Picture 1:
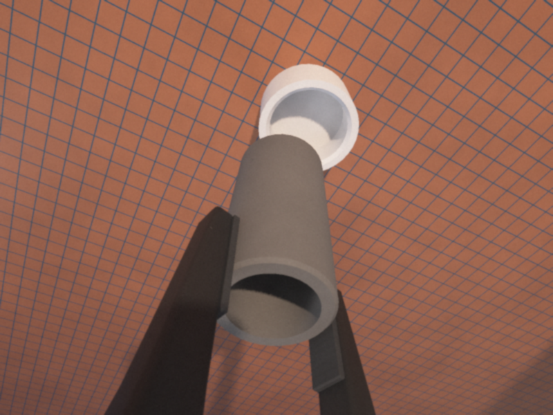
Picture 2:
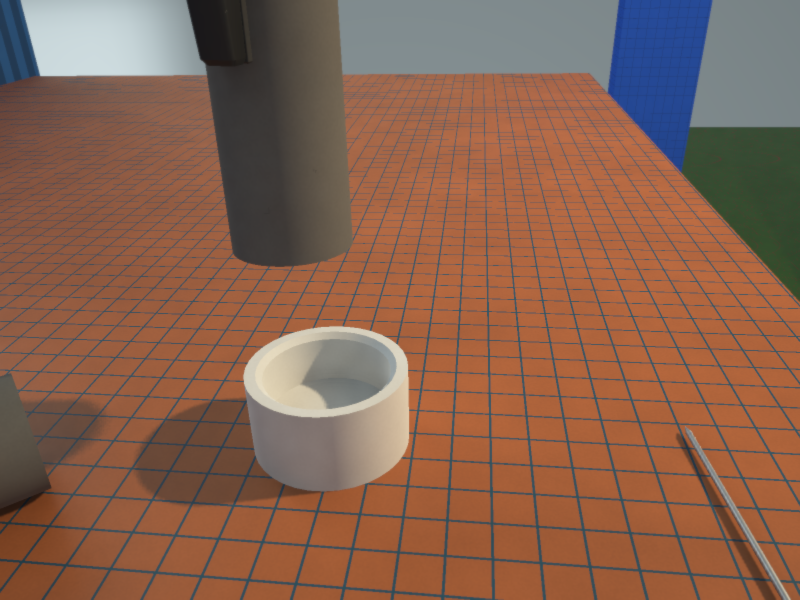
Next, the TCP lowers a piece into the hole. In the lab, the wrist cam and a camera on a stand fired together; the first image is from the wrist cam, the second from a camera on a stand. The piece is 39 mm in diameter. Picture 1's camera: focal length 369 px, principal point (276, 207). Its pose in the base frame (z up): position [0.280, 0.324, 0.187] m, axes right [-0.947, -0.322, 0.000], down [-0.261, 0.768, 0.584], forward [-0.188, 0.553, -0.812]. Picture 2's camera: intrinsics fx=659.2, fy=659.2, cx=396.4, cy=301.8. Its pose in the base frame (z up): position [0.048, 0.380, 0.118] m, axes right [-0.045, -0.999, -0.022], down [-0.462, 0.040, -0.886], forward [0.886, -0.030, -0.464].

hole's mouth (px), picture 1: (308, 130)
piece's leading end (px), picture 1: (281, 172)
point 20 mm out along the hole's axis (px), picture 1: (311, 146)
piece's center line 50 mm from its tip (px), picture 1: (276, 242)
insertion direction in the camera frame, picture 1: [0.00, -0.58, 0.81]
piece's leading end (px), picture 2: (293, 244)
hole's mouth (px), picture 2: (326, 366)
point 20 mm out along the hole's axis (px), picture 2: (322, 314)
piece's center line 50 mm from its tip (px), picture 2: (276, 84)
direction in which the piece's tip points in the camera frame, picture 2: [0.03, 0.90, 0.43]
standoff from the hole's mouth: 39.3 mm
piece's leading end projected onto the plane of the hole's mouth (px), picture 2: (303, 347)
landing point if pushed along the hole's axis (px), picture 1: (280, 136)
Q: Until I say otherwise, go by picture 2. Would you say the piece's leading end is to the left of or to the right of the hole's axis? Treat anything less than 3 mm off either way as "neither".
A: left
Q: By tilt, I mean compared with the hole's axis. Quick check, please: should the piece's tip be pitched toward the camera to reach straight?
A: No
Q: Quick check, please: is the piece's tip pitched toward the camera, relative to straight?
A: Yes
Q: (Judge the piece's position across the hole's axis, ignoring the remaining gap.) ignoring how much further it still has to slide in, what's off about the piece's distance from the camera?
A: it's too far
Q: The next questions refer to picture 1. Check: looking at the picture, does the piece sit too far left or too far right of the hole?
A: Too far left
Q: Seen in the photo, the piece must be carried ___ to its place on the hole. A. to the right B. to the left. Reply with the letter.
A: A
